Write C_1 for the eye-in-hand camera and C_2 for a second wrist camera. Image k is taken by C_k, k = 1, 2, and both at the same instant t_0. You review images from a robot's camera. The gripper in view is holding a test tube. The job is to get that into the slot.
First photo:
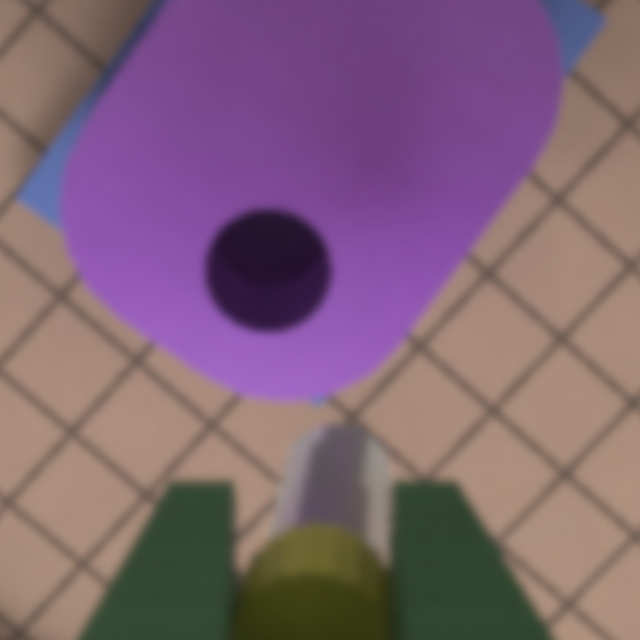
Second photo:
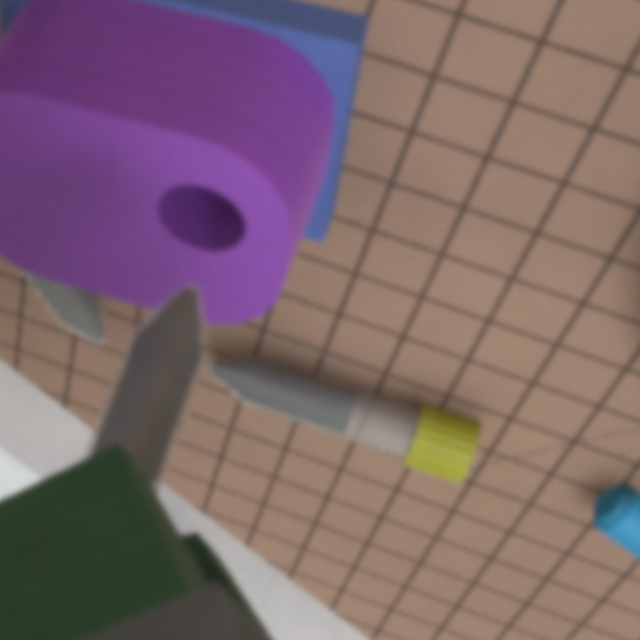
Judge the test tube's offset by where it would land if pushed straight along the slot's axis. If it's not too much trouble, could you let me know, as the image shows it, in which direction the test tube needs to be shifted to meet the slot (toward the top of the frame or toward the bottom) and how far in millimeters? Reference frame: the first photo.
Toward the top of the frame, 10.0 mm
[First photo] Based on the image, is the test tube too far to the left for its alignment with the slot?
No
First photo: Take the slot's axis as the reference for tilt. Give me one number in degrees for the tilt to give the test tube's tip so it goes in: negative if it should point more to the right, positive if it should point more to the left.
+3.7°
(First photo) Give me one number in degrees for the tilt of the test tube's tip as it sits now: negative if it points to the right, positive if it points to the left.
-3.7°
